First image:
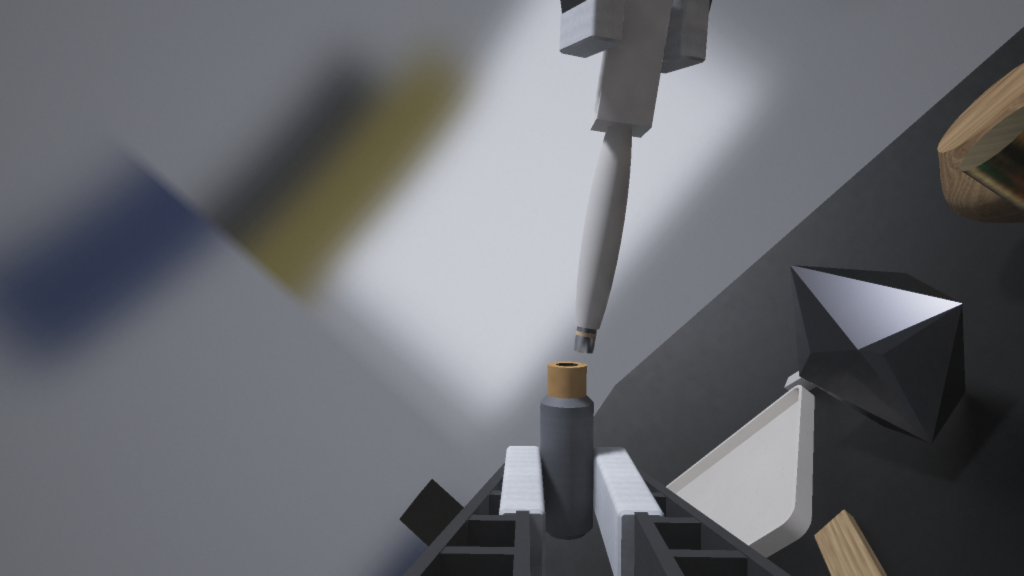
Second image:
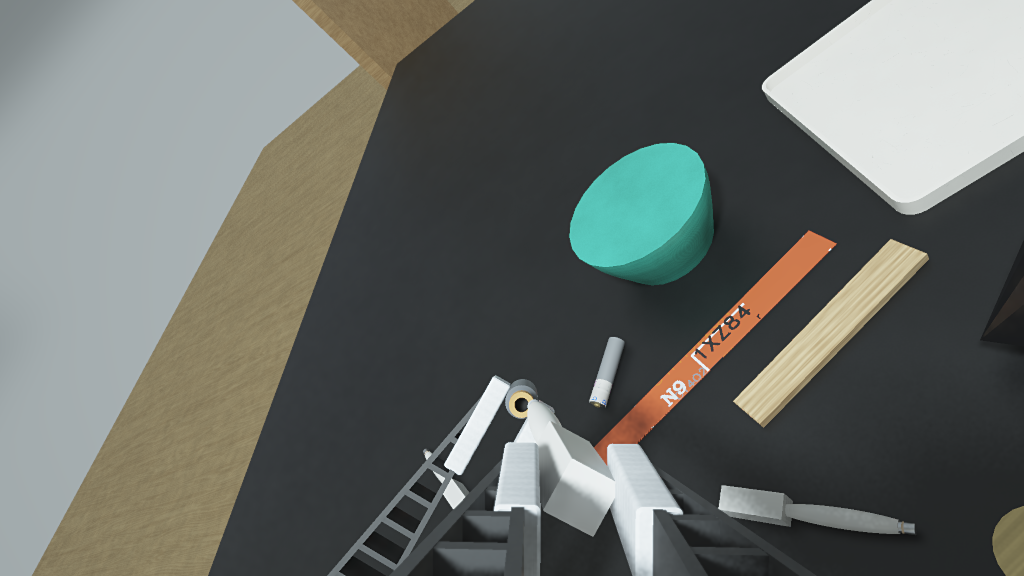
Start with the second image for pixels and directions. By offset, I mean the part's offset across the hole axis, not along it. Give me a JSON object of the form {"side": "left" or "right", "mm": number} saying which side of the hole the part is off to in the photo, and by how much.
{"side": "right", "mm": 4.1}

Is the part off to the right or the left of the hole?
It's off to the right.

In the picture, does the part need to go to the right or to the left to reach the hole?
It needs to go to the left.

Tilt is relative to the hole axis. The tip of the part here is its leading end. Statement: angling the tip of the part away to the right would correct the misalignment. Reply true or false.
true

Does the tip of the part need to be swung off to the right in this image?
Yes.

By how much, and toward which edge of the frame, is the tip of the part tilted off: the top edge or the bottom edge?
6° toward the top edge

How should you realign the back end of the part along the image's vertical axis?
Tilt it up
